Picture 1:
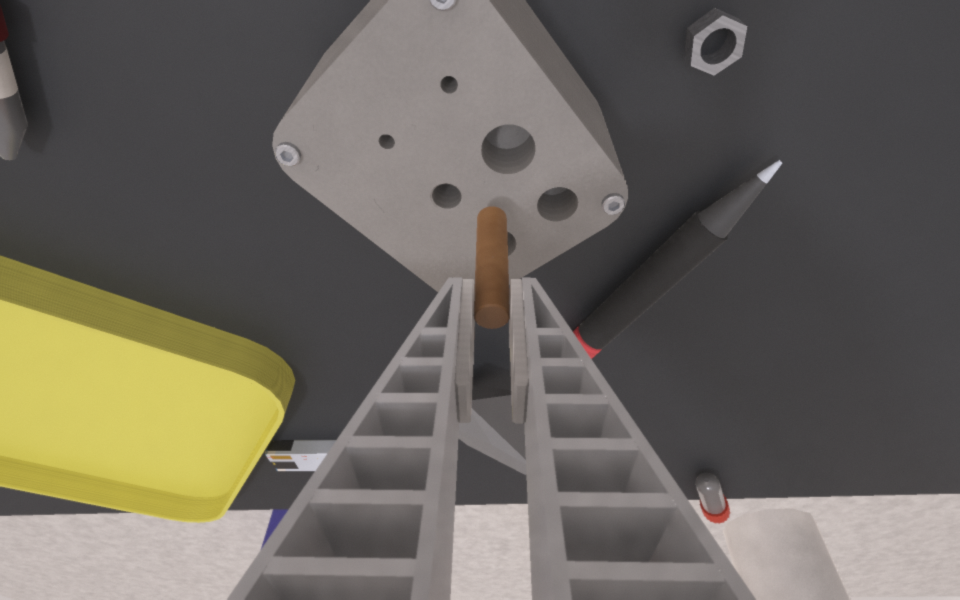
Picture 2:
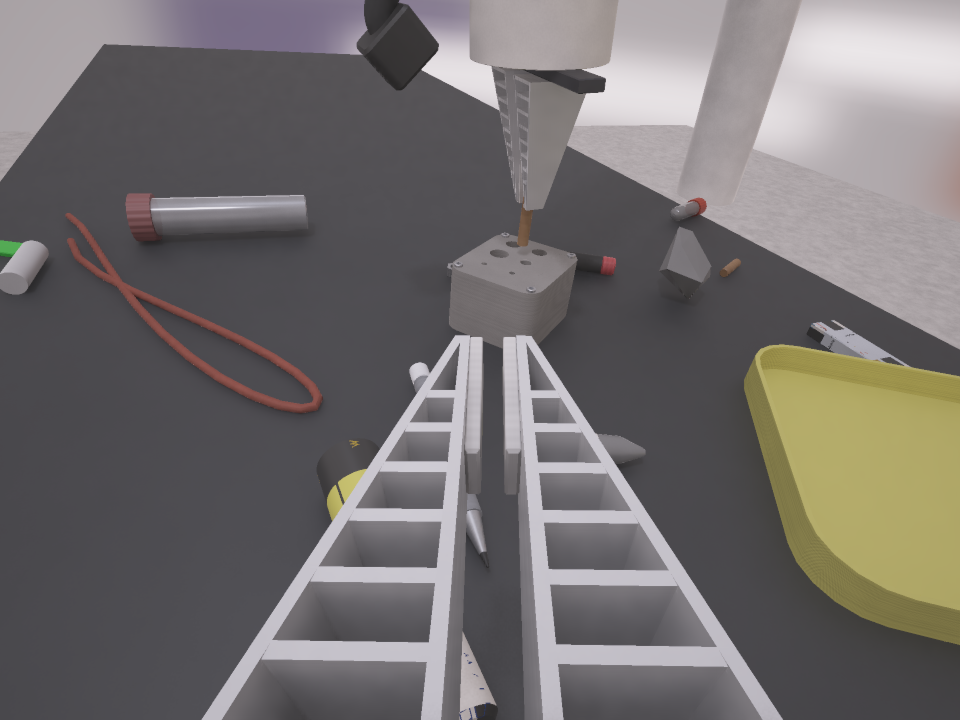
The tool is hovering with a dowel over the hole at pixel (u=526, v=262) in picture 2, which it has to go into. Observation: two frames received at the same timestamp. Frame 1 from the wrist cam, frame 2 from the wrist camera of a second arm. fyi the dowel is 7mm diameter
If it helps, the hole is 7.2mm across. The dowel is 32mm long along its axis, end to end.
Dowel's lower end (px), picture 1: (491, 217)
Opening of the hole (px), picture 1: (446, 197)
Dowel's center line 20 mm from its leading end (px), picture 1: (491, 275)
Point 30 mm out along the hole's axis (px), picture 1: (437, 281)
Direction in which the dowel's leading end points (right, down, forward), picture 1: [0.02, -0.71, 0.70]
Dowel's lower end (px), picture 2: (522, 244)
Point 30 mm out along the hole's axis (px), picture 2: (533, 216)
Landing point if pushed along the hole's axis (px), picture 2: (521, 254)
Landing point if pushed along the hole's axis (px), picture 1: (491, 200)
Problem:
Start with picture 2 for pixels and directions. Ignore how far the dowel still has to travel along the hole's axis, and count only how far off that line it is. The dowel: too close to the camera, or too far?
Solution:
Too far
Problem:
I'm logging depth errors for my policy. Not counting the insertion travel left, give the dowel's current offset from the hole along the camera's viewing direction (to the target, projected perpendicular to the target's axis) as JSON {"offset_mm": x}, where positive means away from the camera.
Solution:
{"offset_mm": 10.4}
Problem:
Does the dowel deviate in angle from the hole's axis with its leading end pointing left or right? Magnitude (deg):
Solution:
0.0 degrees
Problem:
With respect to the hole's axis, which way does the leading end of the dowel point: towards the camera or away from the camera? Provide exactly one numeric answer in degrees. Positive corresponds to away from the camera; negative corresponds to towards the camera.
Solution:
0.0
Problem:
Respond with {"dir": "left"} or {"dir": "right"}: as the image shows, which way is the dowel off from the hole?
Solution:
{"dir": "left"}
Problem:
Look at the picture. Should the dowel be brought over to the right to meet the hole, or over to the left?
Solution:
right
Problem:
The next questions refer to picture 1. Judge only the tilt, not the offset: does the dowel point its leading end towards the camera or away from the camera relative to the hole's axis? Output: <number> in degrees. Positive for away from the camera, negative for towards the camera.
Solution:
0.0
